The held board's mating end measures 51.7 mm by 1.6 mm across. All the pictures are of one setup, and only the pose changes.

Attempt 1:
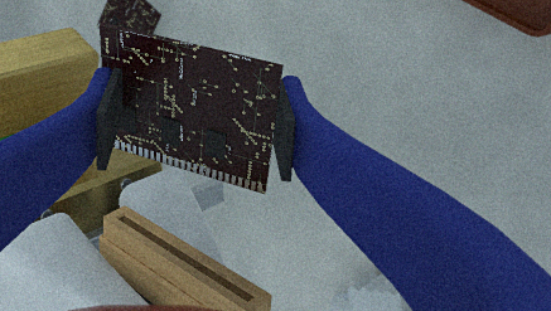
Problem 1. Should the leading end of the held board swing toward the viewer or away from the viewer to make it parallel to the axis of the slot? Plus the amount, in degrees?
toward, 16 deg

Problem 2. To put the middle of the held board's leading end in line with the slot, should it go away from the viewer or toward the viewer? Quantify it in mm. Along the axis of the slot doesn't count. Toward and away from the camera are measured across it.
toward, 10.1 mm

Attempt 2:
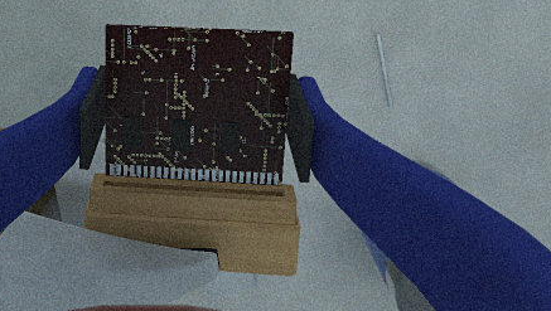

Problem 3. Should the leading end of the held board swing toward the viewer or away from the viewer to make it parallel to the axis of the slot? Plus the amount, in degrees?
0 deg

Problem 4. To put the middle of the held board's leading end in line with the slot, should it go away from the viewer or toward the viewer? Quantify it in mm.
0.0 mm

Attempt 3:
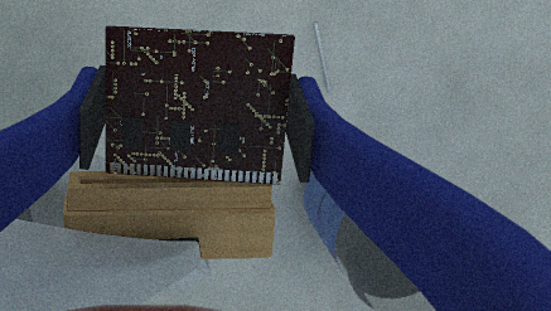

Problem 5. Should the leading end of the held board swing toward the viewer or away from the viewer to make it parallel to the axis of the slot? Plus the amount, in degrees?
toward, 3 deg

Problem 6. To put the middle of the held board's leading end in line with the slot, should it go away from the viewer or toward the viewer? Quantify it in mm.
away, 0.6 mm

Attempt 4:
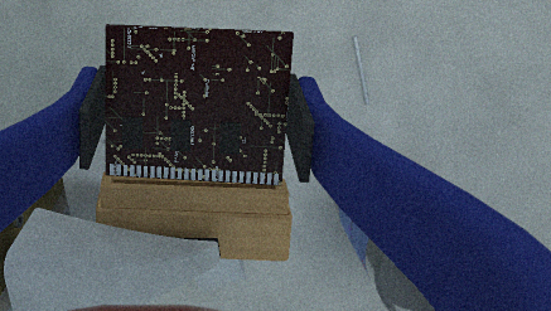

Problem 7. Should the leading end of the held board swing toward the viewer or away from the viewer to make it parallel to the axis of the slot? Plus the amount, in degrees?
0 deg

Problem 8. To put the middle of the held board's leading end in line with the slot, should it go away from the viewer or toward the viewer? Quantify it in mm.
away, 16.5 mm

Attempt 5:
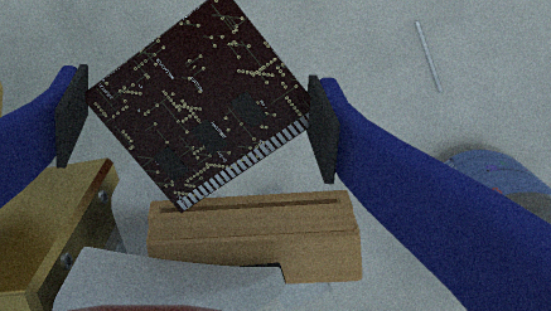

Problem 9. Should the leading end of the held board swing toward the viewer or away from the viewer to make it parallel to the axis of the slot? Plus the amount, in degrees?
away, 1 deg

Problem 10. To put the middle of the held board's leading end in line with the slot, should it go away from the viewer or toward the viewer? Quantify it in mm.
away, 3.5 mm

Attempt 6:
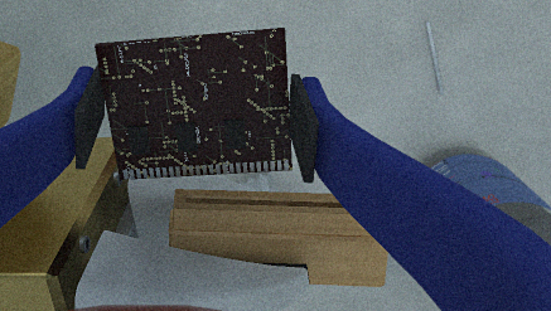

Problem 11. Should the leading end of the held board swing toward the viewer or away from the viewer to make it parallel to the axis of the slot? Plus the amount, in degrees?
toward, 7 deg

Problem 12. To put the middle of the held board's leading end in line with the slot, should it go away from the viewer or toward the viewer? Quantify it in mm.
toward, 3.8 mm

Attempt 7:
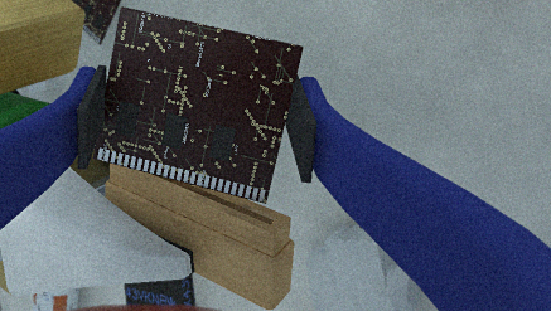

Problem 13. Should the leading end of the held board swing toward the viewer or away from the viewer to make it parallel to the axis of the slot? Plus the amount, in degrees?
away, 6 deg

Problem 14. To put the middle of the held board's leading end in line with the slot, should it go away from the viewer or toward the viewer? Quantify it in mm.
away, 6.1 mm

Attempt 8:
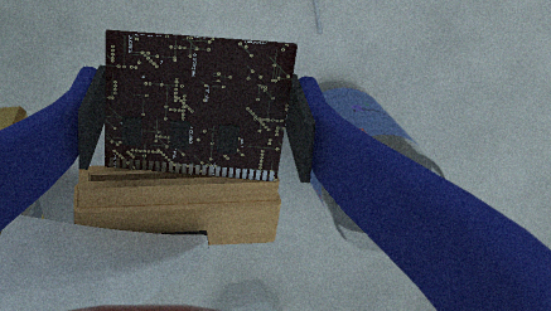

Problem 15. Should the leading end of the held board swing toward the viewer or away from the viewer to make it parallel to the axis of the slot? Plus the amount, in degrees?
0 deg

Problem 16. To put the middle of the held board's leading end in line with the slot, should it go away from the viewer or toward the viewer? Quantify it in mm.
toward, 0.6 mm
